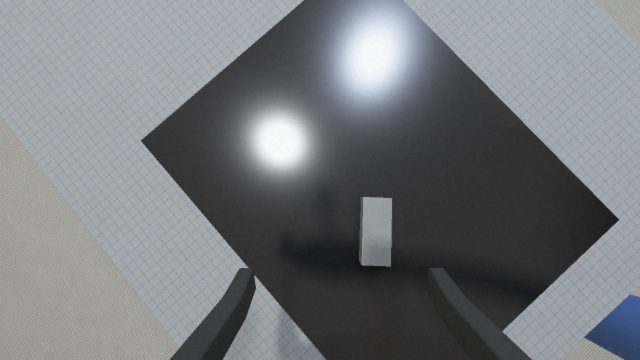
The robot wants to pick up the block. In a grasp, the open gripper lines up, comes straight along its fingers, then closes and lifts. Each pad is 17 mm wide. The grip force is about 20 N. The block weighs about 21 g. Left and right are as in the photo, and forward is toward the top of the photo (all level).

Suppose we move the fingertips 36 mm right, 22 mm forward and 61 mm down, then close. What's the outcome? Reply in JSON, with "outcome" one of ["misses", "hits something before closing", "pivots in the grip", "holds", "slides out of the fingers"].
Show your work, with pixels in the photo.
Open fingertips: (314, 230) and (437, 230)
Their height above the table: 12 mm
Way in: clear.
The fingers overlap it by 8 mm from their tips.
Width at the pads: 25 mm
Once gripped, the pads press on it head-on.
Weight: about 21 g
Center of mass: (375, 230)
The pads can hold that.
Answer: {"outcome": "holds"}

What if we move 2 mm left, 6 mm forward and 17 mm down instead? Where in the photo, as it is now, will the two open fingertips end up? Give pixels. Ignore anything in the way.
(259, 262) and (413, 261)

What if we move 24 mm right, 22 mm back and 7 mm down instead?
(293, 310) and (460, 310)

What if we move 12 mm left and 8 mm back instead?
(235, 291) and (407, 291)

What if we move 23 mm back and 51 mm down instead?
(271, 285) and (401, 285)
